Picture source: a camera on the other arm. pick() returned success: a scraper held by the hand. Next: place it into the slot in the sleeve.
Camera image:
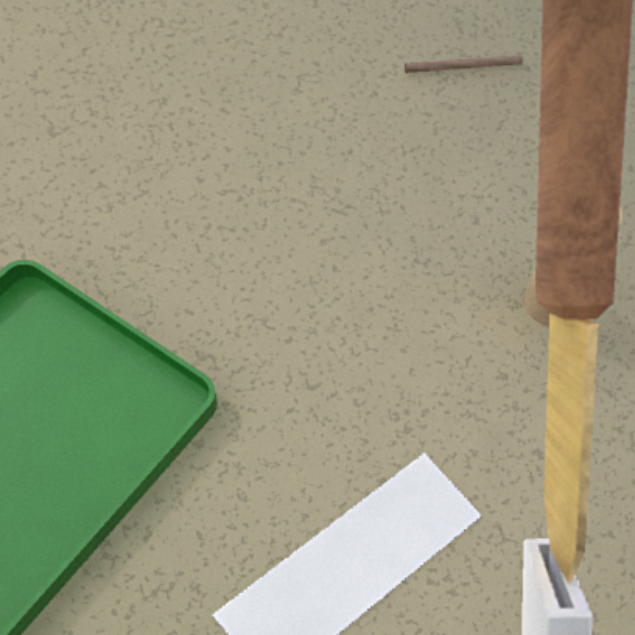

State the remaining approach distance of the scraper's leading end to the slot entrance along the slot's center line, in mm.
0 mm
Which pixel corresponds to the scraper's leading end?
[560, 565]
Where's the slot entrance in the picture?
[554, 572]
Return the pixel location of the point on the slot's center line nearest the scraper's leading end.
[554, 571]
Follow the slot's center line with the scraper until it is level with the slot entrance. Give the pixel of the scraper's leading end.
[560, 566]
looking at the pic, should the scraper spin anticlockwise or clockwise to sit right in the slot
clockwise
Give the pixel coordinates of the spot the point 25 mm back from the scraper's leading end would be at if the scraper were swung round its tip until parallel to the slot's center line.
[567, 418]
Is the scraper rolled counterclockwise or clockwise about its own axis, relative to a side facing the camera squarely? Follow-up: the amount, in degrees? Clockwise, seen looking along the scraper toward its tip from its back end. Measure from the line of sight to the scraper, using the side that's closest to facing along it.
counterclockwise, 13°
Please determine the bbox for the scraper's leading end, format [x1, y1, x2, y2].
[550, 550, 571, 583]
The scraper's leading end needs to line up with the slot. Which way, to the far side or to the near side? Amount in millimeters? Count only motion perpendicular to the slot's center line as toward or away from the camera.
near side, 2 mm
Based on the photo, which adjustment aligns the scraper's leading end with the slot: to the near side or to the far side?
near side
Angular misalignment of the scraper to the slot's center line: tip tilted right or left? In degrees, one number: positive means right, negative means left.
0
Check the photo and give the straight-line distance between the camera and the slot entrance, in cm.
12.7 cm
